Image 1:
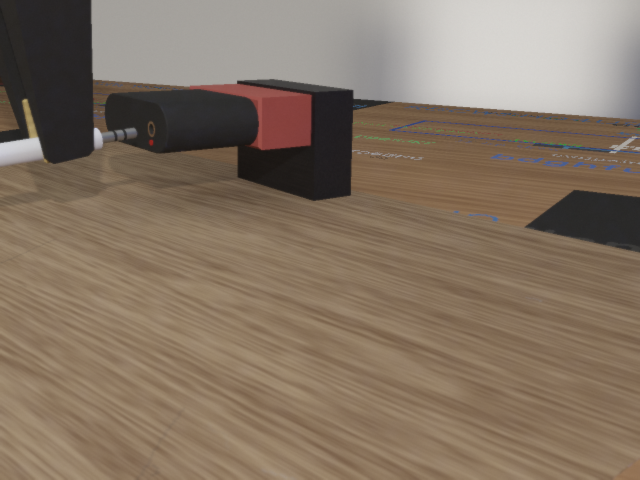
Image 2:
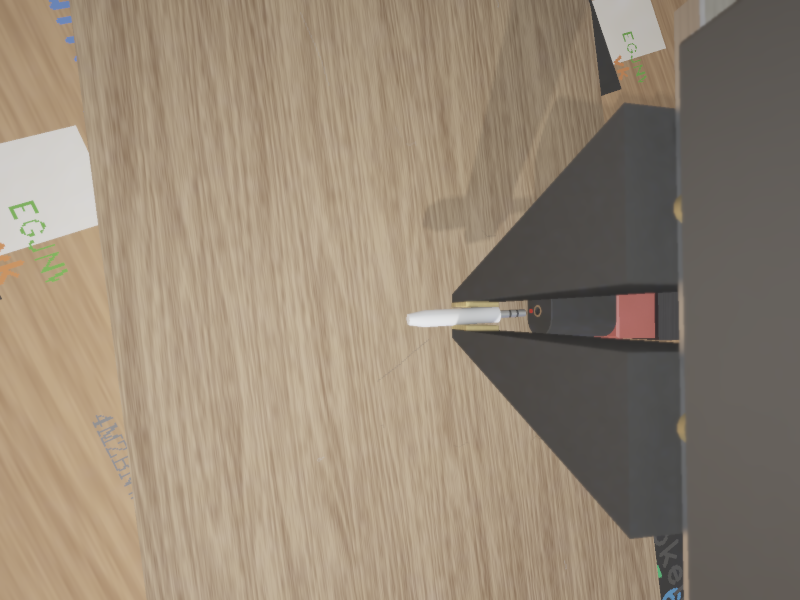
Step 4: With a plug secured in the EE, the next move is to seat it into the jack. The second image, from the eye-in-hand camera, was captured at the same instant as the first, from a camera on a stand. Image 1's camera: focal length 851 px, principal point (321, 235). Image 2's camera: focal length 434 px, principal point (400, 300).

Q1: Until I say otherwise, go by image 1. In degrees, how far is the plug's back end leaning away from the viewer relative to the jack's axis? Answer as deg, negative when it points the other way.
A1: -2.7
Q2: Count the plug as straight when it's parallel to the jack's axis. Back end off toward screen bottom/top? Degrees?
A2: Toward screen bottom, 4.6°
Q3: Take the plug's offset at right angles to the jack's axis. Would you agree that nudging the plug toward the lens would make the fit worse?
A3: Yes
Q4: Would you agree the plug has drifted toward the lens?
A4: Yes
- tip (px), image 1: (135, 132)
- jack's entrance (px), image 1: (151, 129)
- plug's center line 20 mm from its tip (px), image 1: (80, 141)
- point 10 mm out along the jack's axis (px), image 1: (124, 131)
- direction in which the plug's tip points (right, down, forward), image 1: [0.76, -0.22, 0.61]
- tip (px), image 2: (525, 312)
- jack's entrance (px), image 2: (537, 310)
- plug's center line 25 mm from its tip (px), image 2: (474, 315)
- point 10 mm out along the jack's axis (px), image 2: (518, 310)
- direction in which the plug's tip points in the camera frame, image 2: [0.96, -0.04, 0.26]
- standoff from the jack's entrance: 0.6 cm
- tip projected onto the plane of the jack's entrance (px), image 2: (536, 312)
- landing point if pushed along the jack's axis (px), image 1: (152, 131)
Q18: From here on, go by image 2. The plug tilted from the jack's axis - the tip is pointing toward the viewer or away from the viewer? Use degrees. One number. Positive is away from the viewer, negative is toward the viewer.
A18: -4.1
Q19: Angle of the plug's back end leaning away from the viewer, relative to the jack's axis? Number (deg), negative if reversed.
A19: 4.1
